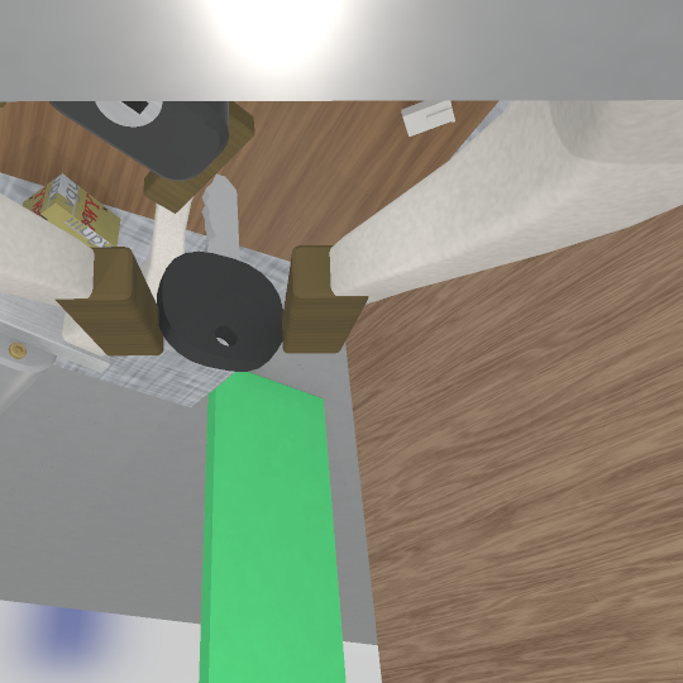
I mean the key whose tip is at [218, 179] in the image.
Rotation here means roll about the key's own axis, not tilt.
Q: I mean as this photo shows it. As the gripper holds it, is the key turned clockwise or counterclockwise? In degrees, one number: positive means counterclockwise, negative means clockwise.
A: -24
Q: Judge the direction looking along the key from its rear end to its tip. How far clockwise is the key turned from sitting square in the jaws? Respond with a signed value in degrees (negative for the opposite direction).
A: 24
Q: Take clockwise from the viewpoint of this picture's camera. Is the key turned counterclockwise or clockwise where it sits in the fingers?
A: Clockwise
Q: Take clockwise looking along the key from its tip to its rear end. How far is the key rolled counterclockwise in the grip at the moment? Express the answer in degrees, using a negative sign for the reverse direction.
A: 24
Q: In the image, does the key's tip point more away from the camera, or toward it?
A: Away
